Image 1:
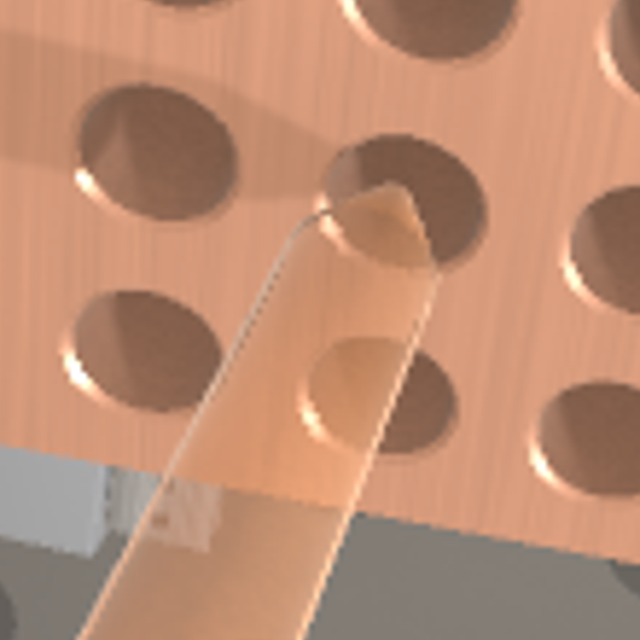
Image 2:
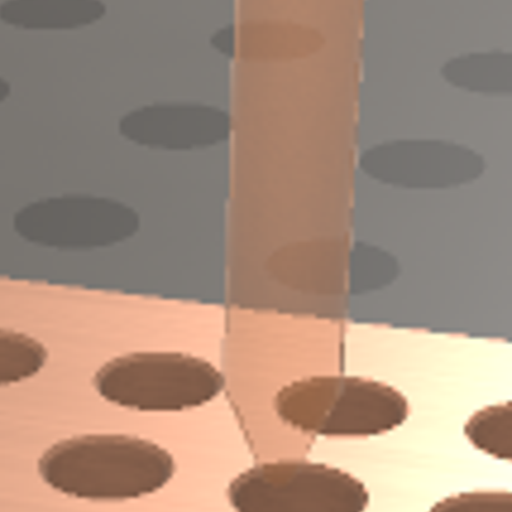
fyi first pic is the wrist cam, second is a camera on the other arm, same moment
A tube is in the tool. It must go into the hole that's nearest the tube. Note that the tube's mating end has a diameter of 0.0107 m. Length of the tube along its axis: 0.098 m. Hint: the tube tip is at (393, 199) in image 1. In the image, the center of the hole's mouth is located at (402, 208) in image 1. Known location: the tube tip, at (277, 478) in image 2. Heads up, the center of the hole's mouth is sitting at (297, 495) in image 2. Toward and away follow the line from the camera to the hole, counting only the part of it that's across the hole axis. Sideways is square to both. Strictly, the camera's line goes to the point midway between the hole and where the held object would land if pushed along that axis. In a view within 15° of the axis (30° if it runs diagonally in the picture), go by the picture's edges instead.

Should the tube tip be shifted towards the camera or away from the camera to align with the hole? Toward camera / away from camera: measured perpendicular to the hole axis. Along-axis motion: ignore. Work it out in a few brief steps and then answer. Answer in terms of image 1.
Image 1: tip at (393, 199), hole at (402, 208)
Image 2: tip at (277, 478), hole at (297, 495)
Let g be the gap along the axis, d the offset away from image 1's camera, and s the offset to the right in image 1
s ≈ -0.9 mm
In image 1 it looks -0.4 mm out along the axis: 0.57 g + 0.82 d = -0.4
In image 2 it looks 1.5 mm out along the axis: 0.87 g - 0.21 d + 0.44 s = 1.5
Solving: g = 1.8 mm, d = -1.7 mm
=> away

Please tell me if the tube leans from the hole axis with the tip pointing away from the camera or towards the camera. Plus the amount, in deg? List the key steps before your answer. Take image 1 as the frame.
Tip at (393, 199)
30 mm back along its center line: (276, 457)
If it were straight, that would be at (276, 457)
The difference has a component of 0.0 px away from the camera
At about 12.79 px/mm, that's 0.0 / 12.79 = 0.0 mm
Its rear end leans asin(0.0 / 30) = 0° that way
=> 0 deg
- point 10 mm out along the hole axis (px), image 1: (369, 283)
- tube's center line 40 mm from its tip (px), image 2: (296, 67)
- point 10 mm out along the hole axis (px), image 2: (302, 398)
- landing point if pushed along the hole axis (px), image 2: (277, 494)
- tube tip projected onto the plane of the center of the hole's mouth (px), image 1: (398, 186)
